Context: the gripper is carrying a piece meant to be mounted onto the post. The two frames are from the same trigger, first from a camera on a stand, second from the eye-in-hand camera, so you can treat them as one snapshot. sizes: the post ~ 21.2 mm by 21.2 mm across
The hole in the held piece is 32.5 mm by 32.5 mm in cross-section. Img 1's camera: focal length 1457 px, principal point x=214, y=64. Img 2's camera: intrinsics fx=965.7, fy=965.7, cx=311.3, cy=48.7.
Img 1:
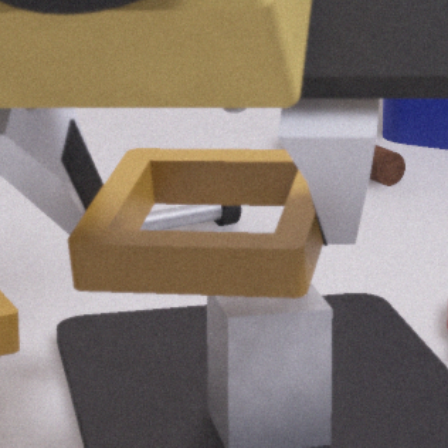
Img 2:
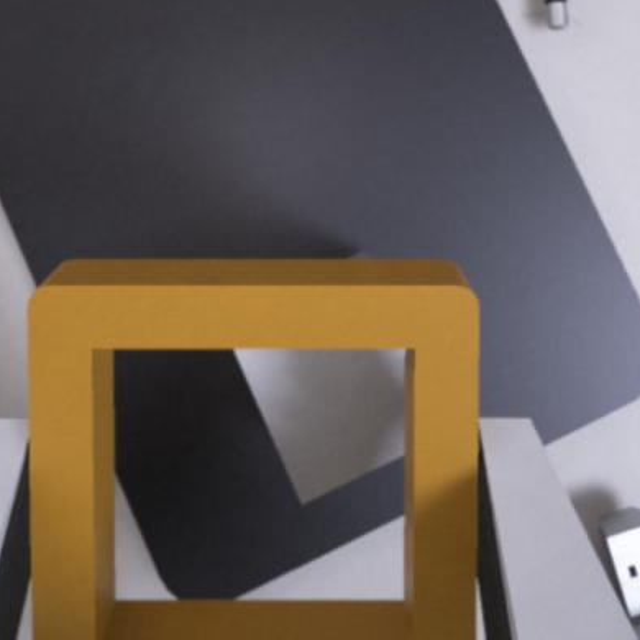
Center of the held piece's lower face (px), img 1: x=212, y=240
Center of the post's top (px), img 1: x=267, y=294
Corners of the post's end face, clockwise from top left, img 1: x=206, y=281, x=304, y=273, x=332, y=309, x=227, y=317
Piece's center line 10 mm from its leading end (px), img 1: x=207, y=195
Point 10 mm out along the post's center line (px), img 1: x=267, y=247
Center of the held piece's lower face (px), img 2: x=259, y=458
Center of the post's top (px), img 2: x=343, y=387
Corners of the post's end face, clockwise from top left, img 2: x=232, y=346, x=384, y=274, x=455, y=429, x=301, y=504
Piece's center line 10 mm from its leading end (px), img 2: x=253, y=505
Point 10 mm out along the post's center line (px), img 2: x=350, y=408
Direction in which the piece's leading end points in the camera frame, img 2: [0.00, -0.05, 1.00]
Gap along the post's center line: 12 mm
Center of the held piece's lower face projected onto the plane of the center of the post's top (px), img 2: x=260, y=427
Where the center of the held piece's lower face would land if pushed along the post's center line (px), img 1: x=212, y=299
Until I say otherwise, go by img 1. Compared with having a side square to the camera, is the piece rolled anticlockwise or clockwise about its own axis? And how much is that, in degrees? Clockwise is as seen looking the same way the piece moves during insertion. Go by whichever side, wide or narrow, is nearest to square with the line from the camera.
Clockwise, 15°
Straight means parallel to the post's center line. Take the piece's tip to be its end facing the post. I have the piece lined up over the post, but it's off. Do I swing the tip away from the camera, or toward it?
Toward the camera.
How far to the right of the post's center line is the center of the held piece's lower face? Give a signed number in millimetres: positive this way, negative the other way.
-11
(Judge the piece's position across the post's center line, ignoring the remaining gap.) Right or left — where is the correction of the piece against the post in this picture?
Right
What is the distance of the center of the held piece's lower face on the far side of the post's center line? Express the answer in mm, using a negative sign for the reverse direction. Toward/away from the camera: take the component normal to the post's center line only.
-2
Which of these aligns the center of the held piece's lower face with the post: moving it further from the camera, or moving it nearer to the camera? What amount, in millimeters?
Further, 2 mm
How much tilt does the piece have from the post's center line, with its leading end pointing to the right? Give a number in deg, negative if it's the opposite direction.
4
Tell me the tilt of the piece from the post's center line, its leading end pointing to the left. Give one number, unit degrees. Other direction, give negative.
-4
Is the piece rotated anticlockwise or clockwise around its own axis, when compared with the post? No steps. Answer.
Clockwise
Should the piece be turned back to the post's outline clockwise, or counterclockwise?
counterclockwise
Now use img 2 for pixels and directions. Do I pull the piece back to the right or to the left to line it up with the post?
right
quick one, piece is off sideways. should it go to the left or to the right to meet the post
to the right
